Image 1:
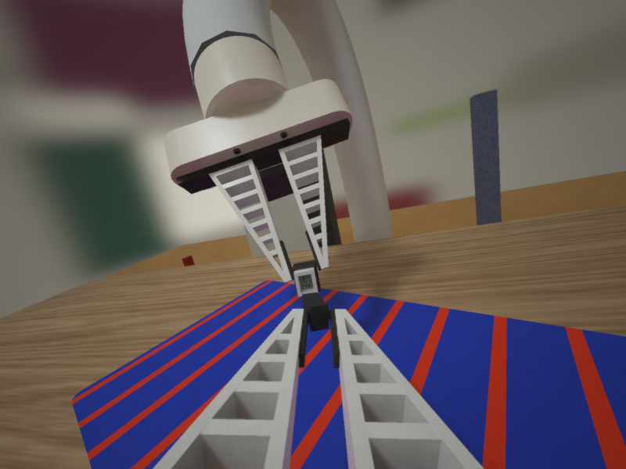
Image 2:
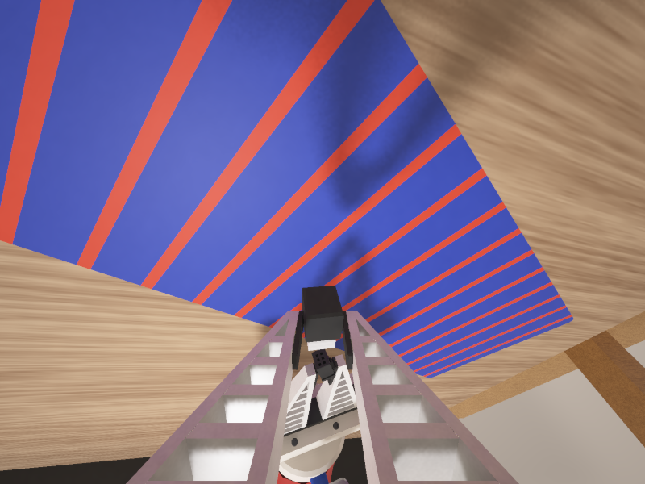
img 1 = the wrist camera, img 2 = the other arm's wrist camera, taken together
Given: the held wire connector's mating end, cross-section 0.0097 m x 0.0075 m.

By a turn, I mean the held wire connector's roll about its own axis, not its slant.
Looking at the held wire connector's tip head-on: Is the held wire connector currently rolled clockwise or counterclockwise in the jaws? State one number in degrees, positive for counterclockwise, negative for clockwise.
-0.6

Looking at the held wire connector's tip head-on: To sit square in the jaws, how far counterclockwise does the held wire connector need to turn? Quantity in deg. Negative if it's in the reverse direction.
0.6

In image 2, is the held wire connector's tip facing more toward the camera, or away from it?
toward

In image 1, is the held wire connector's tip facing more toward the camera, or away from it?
away
